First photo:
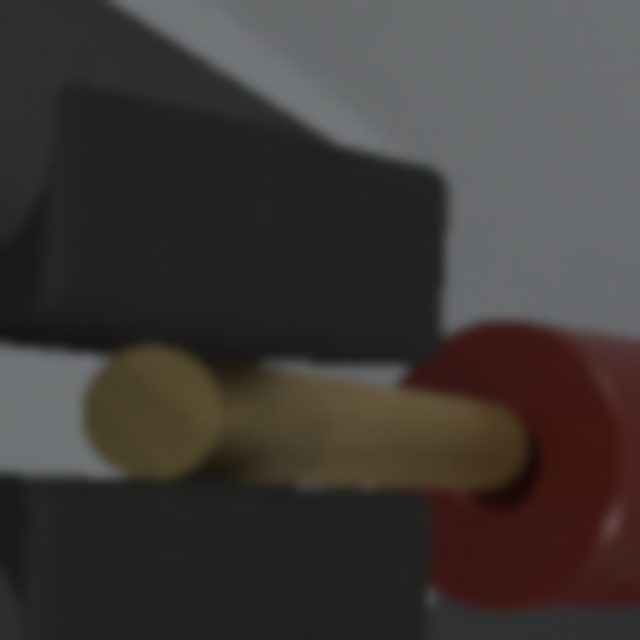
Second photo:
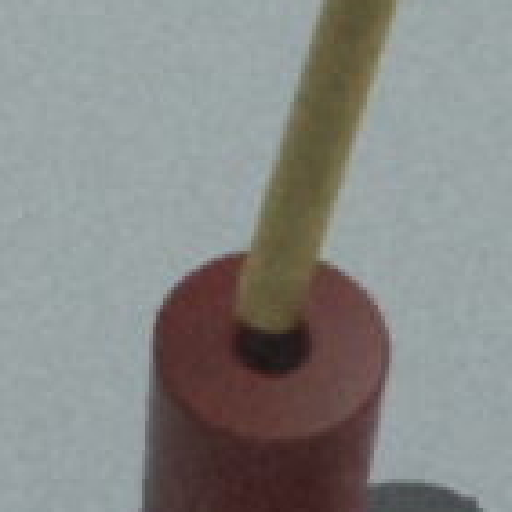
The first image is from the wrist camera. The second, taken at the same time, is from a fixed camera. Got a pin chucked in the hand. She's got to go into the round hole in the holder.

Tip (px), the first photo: (482, 445)
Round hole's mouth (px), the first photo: (495, 464)
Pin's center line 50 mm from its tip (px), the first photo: (226, 420)
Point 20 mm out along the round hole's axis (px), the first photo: (286, 451)
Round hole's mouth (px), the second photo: (271, 341)
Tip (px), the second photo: (265, 311)
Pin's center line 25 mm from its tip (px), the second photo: (348, 39)
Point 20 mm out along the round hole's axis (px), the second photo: (291, 182)
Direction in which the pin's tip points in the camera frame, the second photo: [-0.26, 0.88, 0.40]
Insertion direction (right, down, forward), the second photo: [-0.10, 0.71, 0.70]
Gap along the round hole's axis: 2.5 mm
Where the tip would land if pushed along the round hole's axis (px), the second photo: (263, 329)
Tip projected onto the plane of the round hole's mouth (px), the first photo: (505, 447)
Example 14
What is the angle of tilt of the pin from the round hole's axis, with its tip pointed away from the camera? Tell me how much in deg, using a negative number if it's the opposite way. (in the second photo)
-21
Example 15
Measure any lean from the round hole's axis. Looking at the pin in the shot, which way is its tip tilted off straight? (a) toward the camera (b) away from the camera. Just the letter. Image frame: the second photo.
a
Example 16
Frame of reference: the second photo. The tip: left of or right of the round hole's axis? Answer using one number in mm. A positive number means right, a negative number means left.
-0.7
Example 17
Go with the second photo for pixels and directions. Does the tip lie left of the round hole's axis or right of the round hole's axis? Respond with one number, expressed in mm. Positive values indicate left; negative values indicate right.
0.7
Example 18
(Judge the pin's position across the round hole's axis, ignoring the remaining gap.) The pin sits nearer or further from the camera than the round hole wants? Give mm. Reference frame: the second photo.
Further, 1.1 mm.
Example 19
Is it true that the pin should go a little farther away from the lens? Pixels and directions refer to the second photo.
No
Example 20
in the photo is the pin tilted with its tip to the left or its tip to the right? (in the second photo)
left
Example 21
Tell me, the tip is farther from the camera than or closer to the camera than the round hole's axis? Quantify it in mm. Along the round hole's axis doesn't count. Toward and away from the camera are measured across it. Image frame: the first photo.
Closer, 0.7 mm
